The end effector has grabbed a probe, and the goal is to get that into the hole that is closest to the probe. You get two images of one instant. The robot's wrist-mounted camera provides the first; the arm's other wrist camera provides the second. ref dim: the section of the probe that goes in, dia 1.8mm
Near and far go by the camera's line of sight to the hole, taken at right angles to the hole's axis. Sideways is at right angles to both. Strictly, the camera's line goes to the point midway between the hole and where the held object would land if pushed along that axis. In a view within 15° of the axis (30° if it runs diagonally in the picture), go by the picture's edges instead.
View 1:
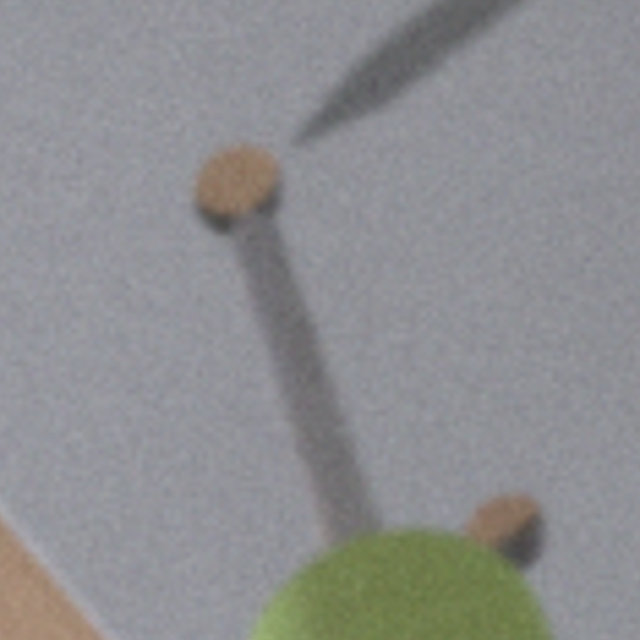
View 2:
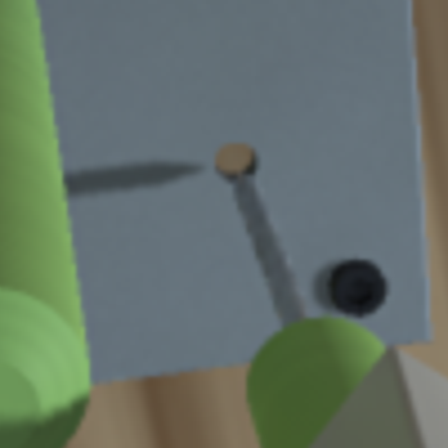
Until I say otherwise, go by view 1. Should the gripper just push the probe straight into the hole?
Yes. It's lined up and straight, so guide it straight in.
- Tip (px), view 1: (245, 212)
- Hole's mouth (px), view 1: (239, 191)
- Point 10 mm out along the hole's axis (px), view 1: (276, 303)
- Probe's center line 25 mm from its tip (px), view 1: (348, 528)
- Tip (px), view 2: (240, 174)
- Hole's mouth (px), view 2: (235, 162)
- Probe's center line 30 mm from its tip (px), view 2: (308, 353)
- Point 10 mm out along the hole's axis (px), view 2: (255, 212)
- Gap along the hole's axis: 2 mm
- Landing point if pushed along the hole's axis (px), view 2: (236, 164)
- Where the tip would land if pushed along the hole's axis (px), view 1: (237, 189)
